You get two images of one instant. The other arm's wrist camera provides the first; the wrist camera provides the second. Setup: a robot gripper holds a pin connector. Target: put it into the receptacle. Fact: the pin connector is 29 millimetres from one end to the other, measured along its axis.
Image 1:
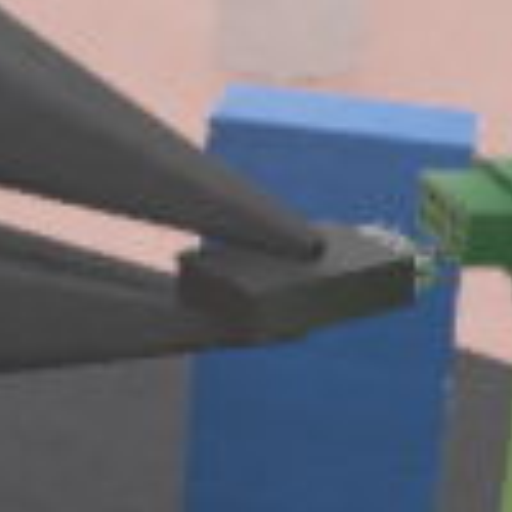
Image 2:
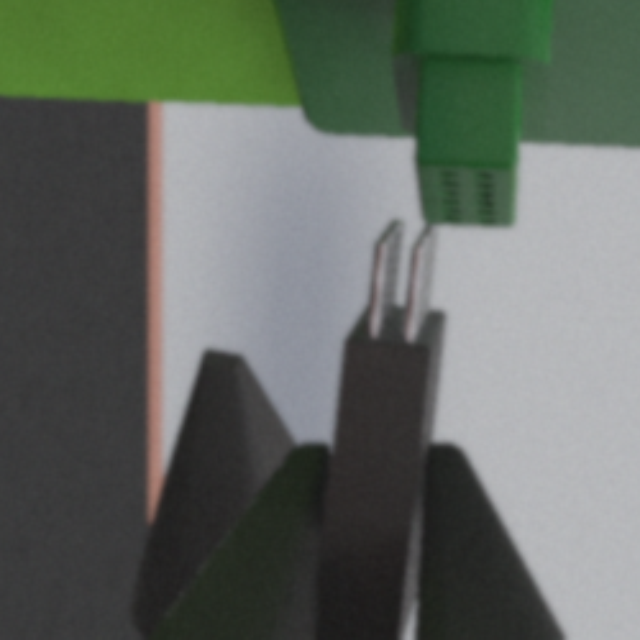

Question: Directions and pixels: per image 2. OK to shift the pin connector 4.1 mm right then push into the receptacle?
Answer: Not yet. Swing the pin connector's tail end 3 degrees right and 21 degrees toward the camera, pivoting on its leading end. Then make that move, and slide it straight in.
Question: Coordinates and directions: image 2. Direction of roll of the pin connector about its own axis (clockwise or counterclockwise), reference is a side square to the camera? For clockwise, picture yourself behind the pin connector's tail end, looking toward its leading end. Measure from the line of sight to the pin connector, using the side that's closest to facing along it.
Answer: Counterclockwise
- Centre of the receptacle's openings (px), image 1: (440, 219)
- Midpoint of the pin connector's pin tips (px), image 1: (415, 251)
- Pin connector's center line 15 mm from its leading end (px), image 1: (314, 274)
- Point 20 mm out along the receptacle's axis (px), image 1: (278, 217)
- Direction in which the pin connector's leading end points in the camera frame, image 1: [0.76, -0.23, 0.61]
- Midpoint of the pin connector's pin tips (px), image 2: (407, 232)
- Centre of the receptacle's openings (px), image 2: (466, 198)
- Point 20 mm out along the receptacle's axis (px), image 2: (451, 478)
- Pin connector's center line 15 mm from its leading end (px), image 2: (385, 439)
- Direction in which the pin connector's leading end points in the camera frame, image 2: [0.11, -0.99, -0.01]
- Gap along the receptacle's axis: 2.7 mm
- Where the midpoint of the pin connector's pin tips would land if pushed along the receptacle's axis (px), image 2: (410, 196)
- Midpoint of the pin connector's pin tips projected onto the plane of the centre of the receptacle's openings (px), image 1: (437, 251)
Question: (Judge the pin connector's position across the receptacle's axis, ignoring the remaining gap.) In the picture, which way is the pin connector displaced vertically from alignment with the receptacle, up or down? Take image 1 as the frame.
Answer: Down
